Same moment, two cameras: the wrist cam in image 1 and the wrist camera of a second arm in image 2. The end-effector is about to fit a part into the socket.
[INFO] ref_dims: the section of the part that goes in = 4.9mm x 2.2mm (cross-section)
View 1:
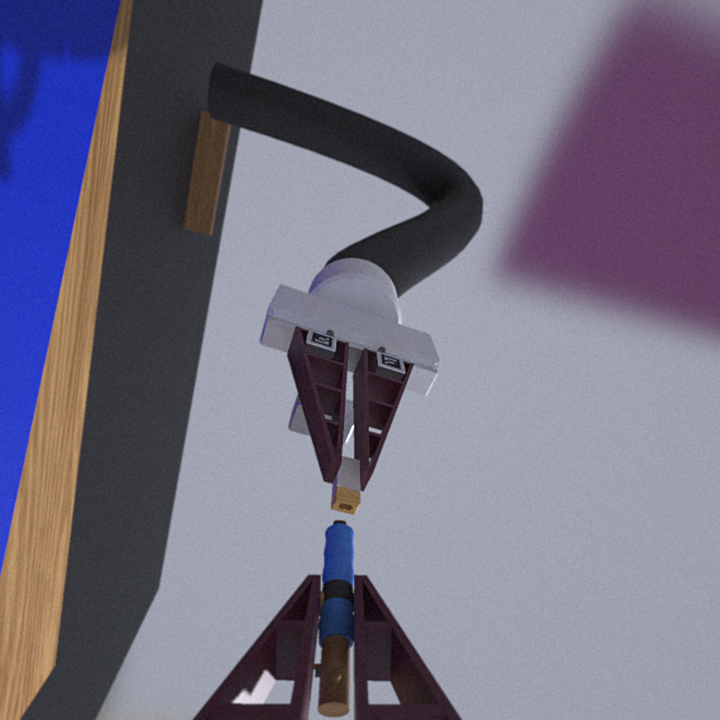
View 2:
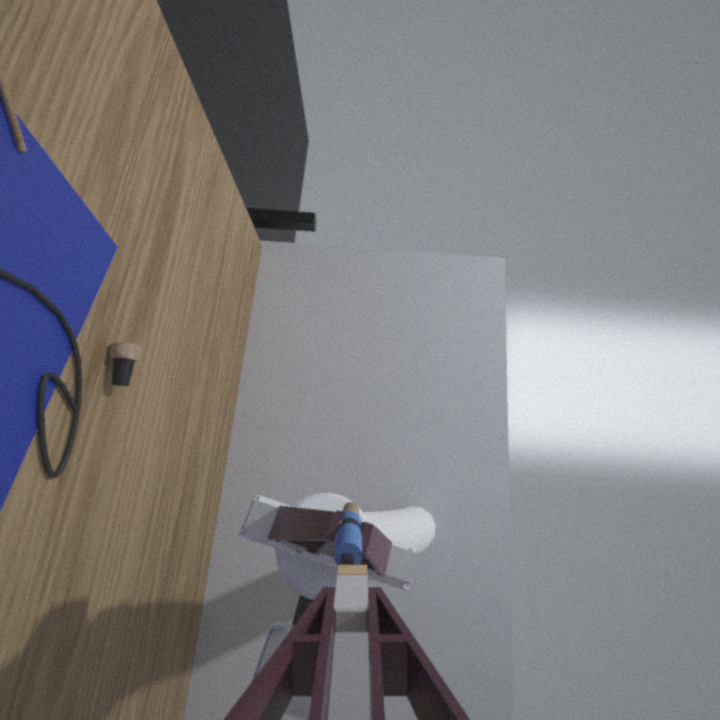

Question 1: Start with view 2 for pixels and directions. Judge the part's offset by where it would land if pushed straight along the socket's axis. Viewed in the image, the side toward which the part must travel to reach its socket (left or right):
Right
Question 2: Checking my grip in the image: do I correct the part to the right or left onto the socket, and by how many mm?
Right, 2 mm
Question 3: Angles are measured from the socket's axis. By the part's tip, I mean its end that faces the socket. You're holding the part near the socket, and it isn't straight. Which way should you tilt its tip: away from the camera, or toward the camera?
away
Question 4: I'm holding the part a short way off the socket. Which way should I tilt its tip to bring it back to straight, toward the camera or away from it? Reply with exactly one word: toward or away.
away
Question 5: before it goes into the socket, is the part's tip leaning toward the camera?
yes
